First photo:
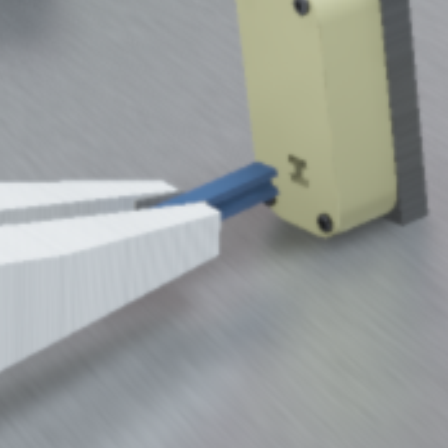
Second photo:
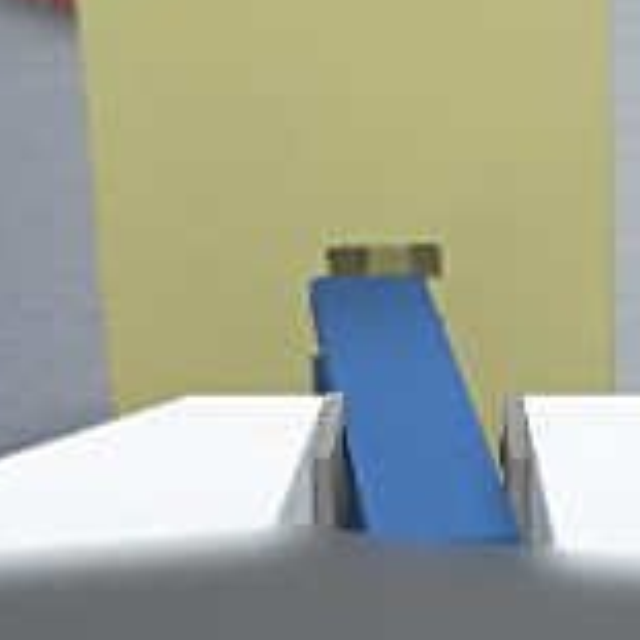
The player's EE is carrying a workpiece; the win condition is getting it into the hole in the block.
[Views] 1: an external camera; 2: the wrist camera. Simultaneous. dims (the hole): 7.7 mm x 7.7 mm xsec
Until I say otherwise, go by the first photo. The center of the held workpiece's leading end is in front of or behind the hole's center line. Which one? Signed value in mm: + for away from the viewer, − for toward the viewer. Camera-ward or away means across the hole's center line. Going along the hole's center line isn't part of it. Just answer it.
0
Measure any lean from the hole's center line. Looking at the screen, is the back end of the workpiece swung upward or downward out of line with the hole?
downward
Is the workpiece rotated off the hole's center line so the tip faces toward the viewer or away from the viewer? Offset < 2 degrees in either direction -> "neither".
away
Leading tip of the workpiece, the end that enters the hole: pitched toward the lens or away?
Away
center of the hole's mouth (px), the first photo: (298, 171)
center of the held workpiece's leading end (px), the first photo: (268, 177)
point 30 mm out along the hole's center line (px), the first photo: (203, 210)
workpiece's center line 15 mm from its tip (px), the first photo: (224, 197)
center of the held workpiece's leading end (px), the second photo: (367, 330)
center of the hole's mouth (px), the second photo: (385, 299)
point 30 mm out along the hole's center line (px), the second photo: (374, 472)
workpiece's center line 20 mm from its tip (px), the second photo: (397, 436)
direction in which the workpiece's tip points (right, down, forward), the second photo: [-0.12, -0.32, 0.94]
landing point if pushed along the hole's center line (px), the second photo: (371, 285)
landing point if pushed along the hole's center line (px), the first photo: (295, 166)
